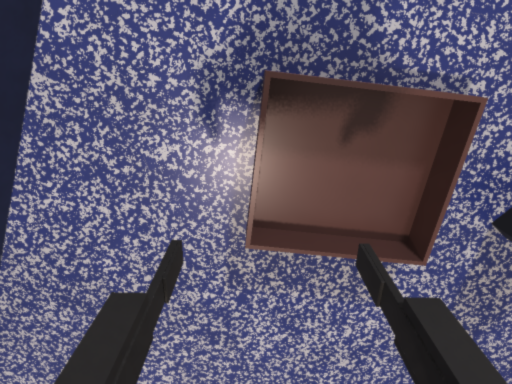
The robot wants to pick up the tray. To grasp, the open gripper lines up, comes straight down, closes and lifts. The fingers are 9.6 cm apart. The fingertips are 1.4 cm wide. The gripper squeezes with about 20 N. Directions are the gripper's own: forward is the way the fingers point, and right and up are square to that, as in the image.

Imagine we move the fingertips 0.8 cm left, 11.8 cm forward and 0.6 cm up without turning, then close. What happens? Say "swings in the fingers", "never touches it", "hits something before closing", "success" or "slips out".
success
